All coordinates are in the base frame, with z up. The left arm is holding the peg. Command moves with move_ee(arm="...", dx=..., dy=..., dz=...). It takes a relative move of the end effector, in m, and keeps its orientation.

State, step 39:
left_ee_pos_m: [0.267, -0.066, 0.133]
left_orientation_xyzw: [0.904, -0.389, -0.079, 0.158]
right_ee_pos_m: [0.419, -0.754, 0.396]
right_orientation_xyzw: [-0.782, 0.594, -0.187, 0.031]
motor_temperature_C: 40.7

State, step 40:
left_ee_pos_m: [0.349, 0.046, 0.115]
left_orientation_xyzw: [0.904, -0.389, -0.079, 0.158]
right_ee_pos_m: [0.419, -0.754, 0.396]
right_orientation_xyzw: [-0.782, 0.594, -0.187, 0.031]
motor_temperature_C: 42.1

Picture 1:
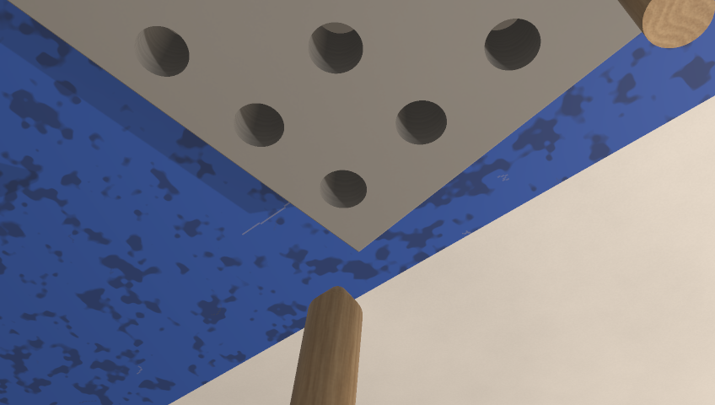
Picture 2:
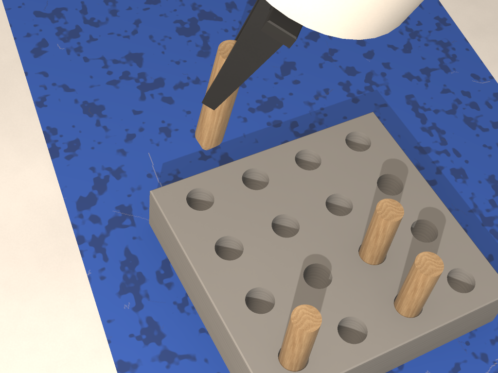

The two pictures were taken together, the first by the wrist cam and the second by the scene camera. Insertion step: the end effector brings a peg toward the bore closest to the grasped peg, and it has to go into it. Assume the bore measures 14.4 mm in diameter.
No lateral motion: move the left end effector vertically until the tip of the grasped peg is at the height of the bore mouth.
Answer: move_ee(arm="left", dx=0.000, dy=0.000, dz=-0.044)
